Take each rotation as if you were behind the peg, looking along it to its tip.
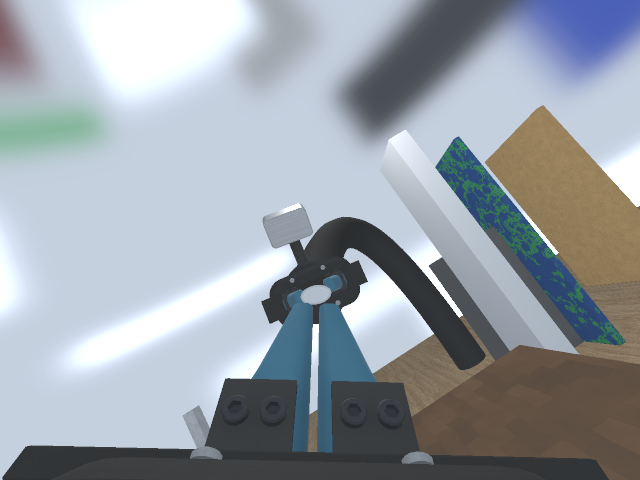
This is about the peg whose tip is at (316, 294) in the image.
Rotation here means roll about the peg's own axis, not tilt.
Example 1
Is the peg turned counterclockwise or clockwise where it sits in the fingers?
counterclockwise
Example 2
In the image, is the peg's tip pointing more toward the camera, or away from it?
toward
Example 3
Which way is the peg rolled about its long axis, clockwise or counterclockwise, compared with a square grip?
counterclockwise
